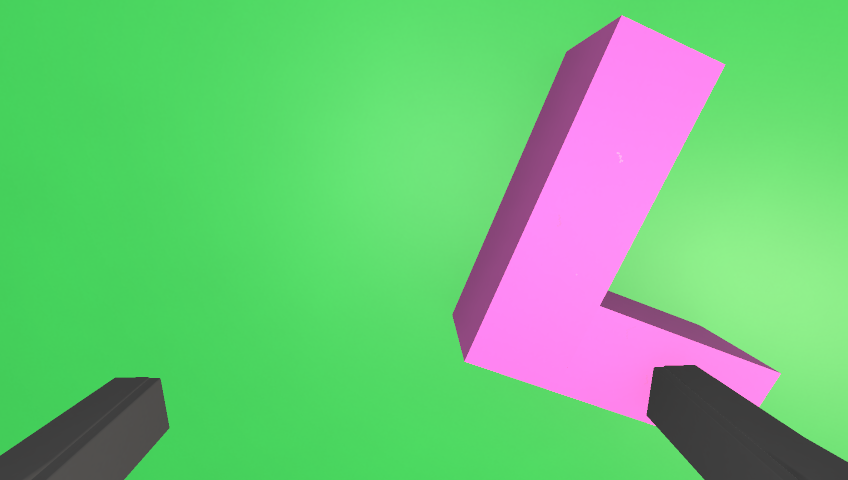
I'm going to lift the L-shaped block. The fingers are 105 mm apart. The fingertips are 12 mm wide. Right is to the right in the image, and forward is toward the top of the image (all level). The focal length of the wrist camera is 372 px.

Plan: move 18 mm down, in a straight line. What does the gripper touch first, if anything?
The L-shaped block

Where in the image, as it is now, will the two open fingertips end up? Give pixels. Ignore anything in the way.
[211, 356] and [606, 348]
